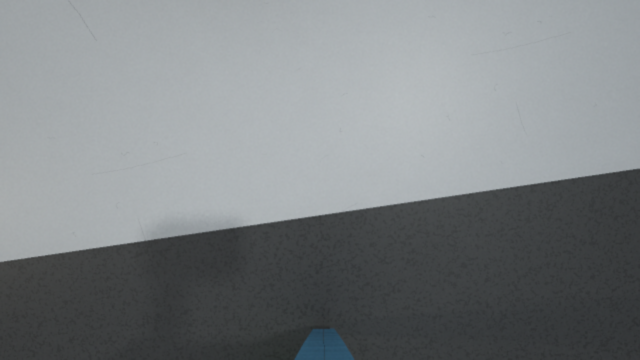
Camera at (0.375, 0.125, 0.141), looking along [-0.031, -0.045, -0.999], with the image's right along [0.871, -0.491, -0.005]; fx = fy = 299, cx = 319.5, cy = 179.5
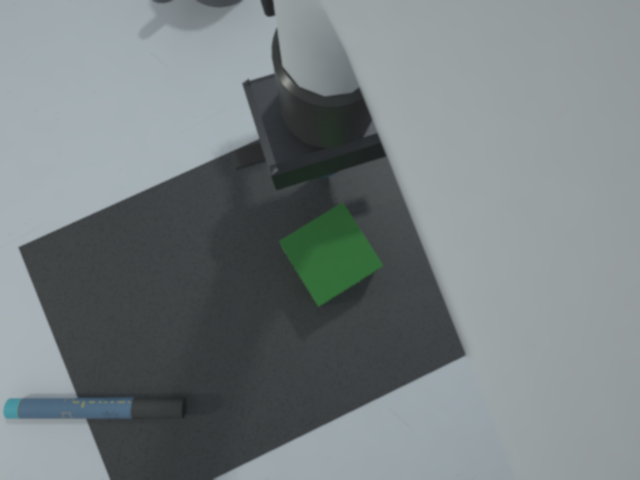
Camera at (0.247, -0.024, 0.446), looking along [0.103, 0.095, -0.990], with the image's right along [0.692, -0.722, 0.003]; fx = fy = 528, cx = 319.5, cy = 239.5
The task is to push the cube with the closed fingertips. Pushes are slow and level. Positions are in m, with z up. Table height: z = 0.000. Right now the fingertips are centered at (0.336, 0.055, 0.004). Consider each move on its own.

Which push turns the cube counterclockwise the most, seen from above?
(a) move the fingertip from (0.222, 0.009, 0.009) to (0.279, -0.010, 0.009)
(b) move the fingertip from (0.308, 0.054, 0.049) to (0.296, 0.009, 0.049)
(a)

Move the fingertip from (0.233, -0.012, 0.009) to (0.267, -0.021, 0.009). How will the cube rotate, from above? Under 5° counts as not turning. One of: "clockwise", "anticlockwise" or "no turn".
anticlockwise

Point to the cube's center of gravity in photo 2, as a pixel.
(330, 257)

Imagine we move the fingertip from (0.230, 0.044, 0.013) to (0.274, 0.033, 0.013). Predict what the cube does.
It slides, and turns clockwise by about 25° (seen from above).

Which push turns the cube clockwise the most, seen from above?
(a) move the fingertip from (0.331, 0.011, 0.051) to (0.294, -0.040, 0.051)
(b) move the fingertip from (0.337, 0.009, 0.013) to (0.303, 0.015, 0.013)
(a)

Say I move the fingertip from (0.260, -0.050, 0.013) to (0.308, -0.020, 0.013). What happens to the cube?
It slides, and turns counterclockwise by about 30° (seen from above).

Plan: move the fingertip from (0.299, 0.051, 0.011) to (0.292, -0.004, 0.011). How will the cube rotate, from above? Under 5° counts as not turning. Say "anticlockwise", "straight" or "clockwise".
clockwise

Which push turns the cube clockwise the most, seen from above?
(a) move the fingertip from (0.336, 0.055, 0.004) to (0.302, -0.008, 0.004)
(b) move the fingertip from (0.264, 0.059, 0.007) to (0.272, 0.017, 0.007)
(a)

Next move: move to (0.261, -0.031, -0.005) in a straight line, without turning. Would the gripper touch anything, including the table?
Yes.
